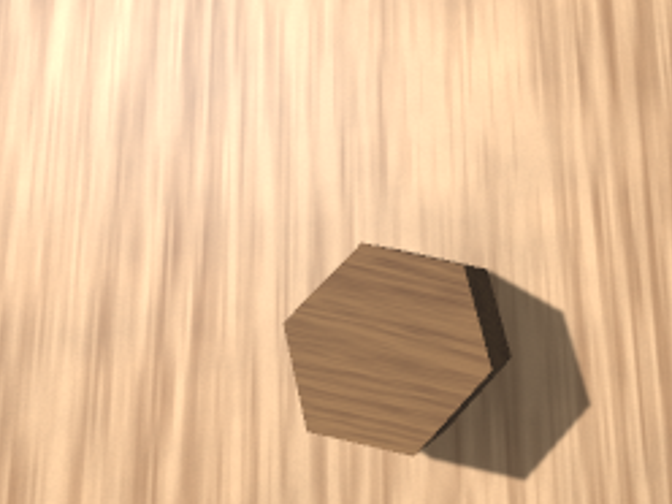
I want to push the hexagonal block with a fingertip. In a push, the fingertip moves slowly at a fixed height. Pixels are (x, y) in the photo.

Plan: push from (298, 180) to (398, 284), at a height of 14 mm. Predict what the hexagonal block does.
It slides, and turns clockwise by about 15° (seen from above).
